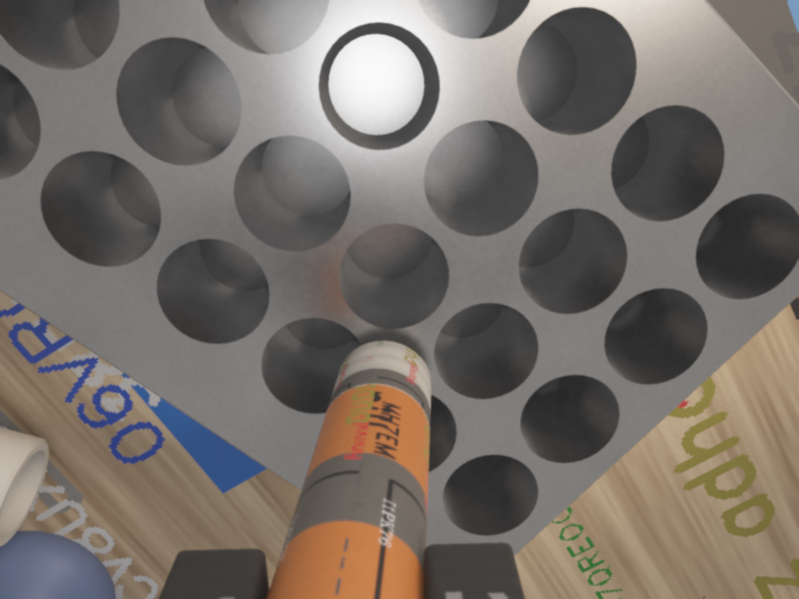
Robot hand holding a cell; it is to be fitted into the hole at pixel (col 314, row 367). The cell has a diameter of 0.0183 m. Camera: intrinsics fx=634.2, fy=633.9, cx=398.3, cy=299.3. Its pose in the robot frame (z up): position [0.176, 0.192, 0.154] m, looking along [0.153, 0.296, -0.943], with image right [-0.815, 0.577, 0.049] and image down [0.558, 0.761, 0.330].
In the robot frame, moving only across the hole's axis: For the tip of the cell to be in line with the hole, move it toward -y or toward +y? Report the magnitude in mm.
-y, 9.9 mm

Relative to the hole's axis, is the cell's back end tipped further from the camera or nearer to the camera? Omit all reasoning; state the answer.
Further

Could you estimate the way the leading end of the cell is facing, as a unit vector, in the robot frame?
[-0.11, 0.04, -0.99]

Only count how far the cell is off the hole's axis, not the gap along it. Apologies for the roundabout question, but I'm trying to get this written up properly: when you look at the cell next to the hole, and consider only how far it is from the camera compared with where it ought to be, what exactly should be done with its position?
Move it closer to the camera

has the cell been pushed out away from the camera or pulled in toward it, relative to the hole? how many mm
pushed out away from the camera, 1.2 mm

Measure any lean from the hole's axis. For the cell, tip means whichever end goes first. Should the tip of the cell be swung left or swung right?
It should be swung left.

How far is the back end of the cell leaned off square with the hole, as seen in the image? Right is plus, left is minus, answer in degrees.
-6°

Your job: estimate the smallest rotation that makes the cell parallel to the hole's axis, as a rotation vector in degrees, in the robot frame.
[-2, -6, 0]
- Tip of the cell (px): [384, 382]
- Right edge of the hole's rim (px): [367, 369]
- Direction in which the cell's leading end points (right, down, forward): [0.06, -0.36, 0.93]
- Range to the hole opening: 12.8 cm
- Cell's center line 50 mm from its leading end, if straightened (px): [396, 566]
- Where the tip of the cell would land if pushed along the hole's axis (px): [384, 375]
